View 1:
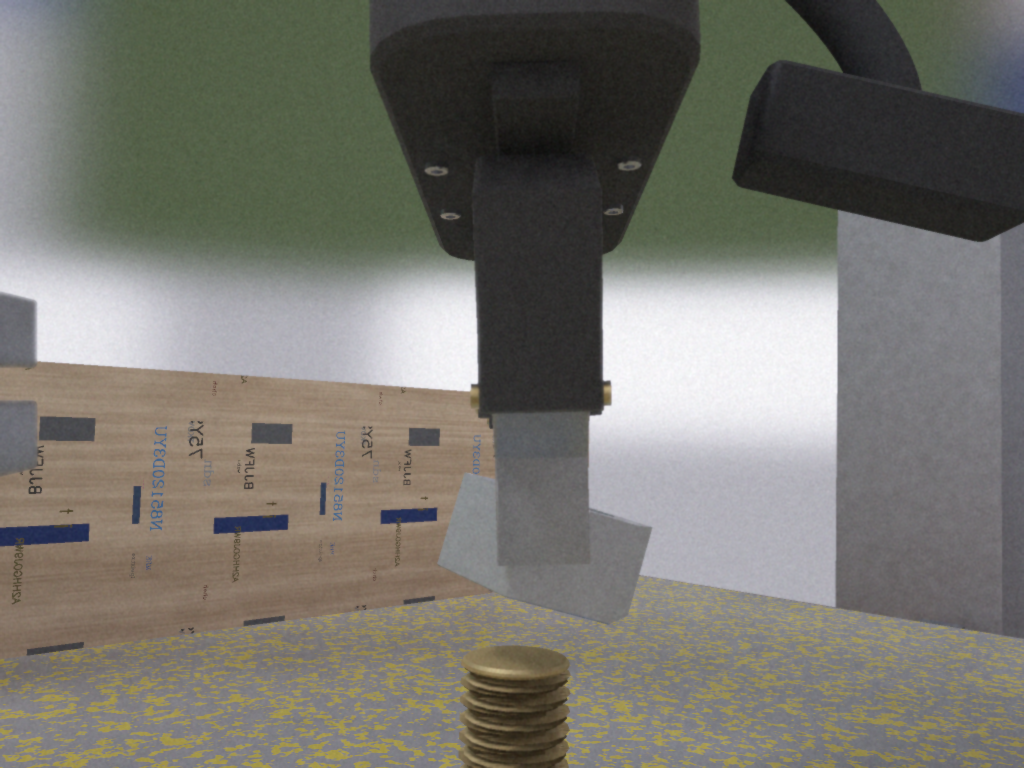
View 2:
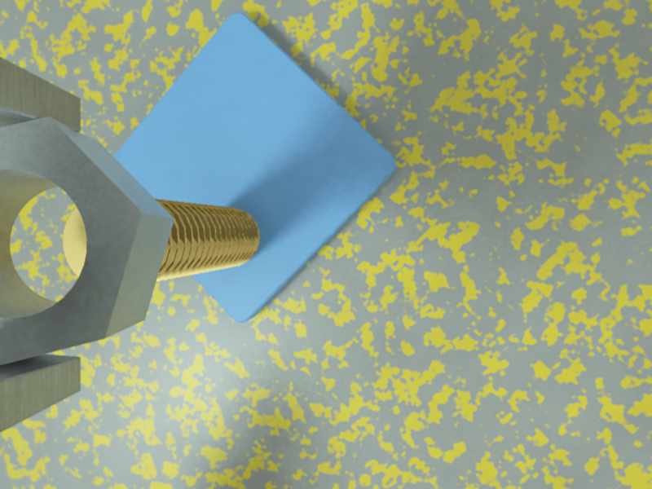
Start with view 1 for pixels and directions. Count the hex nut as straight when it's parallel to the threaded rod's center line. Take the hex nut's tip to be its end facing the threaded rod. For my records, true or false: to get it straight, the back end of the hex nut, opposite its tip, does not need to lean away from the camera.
True

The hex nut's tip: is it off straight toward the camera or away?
Toward, by 2°.

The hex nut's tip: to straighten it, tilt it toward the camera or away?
Away, by 2°.

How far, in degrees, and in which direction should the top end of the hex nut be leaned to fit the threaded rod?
15° to the left

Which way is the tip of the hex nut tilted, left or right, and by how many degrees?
Left, 15 degrees

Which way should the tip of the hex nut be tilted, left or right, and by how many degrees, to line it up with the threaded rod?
Right, 15 degrees

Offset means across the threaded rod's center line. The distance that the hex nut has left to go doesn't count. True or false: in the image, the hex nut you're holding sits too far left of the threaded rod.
False

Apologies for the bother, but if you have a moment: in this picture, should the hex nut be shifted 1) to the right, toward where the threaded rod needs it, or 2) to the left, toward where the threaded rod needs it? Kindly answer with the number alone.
2

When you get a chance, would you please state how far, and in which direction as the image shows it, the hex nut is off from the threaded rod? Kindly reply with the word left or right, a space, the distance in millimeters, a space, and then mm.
right 4 mm
